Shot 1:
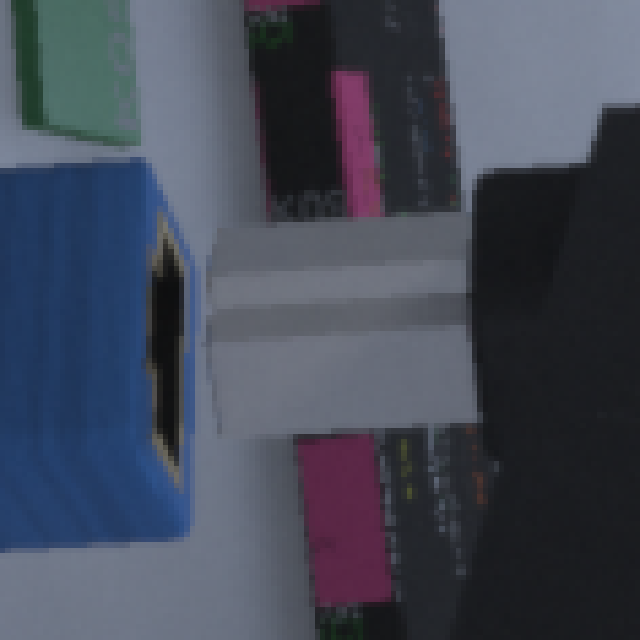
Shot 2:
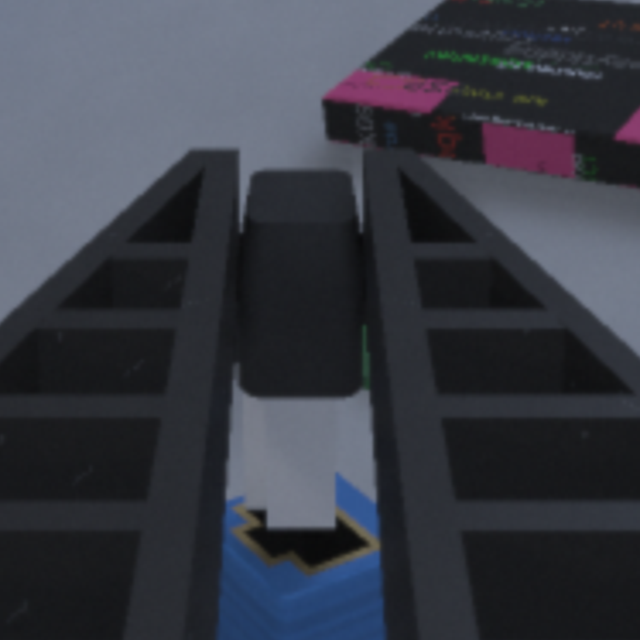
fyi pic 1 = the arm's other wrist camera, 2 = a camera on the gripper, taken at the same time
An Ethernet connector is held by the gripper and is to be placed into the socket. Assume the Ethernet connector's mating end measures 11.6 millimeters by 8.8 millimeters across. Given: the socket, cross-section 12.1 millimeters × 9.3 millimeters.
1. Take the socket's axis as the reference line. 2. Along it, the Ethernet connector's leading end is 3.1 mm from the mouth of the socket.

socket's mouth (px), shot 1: [169, 350]
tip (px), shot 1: [222, 332]
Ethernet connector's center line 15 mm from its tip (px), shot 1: [479, 314]
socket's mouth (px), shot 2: [307, 527]
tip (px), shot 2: [301, 496]
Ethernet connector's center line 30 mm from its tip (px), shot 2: [301, 217]
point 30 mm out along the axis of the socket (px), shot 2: [307, 250]
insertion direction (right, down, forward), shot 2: [0.00, 0.94, 0.34]
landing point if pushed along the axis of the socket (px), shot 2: [301, 523]
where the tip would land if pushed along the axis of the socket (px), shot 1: [169, 335]
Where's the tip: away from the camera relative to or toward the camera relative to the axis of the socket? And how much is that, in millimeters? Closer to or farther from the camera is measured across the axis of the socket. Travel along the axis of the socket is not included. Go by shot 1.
away, 0.1 mm
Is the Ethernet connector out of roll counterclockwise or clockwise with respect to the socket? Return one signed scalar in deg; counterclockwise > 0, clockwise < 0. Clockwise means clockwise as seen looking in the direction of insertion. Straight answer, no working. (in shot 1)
-33
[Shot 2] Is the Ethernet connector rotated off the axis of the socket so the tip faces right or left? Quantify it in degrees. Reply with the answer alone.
0 degrees
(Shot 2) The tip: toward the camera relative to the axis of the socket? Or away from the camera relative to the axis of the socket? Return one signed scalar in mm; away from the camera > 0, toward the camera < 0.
0.6
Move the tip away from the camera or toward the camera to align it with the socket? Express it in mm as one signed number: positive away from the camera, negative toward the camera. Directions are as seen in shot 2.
-0.6
